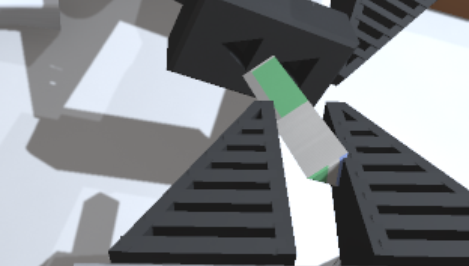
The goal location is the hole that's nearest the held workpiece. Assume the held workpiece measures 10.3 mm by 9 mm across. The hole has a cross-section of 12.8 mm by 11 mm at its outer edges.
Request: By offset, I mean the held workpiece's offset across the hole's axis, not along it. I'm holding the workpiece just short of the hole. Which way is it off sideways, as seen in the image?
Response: Right.
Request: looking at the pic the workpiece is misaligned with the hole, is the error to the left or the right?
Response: to the right
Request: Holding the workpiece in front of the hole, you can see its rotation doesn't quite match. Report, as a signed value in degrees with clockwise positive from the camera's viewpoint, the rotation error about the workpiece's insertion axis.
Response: -23 degrees
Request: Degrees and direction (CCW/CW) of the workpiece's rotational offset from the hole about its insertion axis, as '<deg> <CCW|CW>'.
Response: 23 CCW
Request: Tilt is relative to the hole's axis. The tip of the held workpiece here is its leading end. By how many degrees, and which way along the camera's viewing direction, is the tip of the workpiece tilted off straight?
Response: 4° away from the camera
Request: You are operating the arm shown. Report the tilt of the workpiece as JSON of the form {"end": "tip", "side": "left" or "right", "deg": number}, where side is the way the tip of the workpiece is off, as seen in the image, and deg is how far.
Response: {"end": "tip", "side": "left", "deg": 14}
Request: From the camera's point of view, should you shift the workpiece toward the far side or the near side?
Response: The near side
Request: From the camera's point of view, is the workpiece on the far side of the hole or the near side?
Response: The far side
